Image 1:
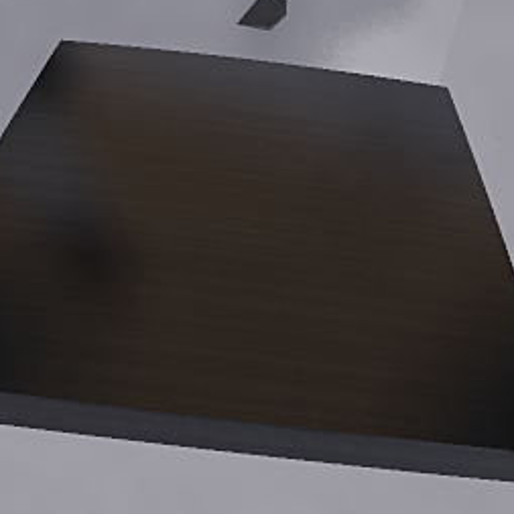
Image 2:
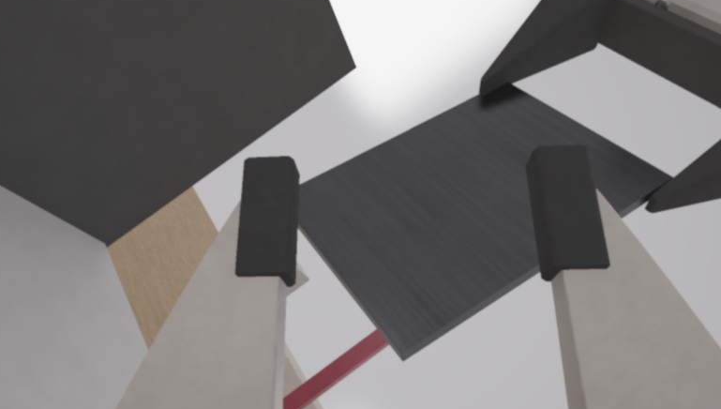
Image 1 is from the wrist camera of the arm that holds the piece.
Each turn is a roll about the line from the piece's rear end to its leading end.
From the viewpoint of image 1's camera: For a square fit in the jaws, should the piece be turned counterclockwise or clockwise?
counterclockwise

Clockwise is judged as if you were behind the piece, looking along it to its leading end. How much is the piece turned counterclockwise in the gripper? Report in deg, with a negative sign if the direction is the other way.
-6
